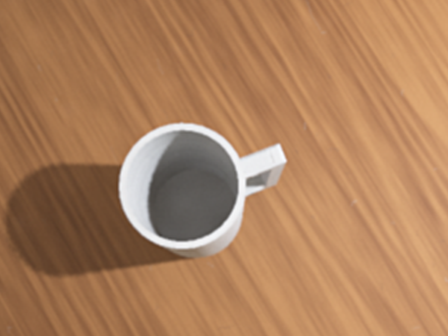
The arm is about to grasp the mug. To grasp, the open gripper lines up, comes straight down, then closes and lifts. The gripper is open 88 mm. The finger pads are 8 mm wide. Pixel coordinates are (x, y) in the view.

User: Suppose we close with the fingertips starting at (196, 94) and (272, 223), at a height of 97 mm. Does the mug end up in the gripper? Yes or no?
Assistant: No
